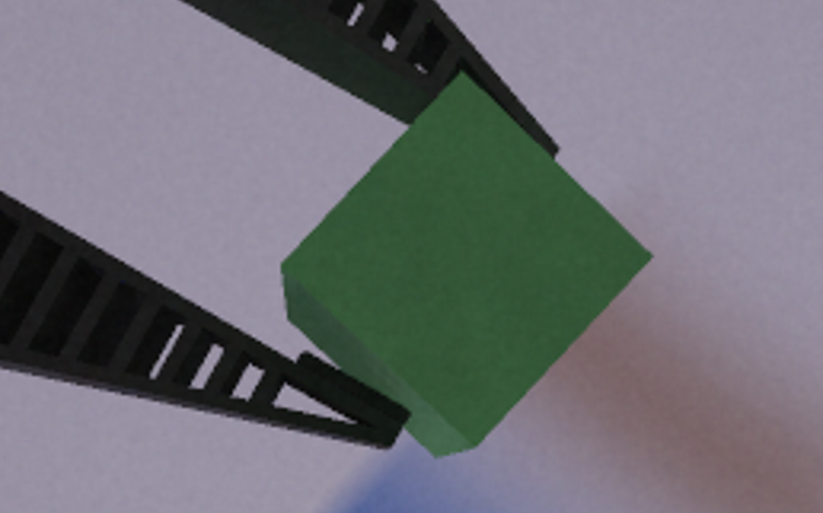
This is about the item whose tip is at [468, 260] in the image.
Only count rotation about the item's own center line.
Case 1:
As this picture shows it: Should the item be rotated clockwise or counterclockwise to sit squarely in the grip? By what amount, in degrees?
14° counterclockwise
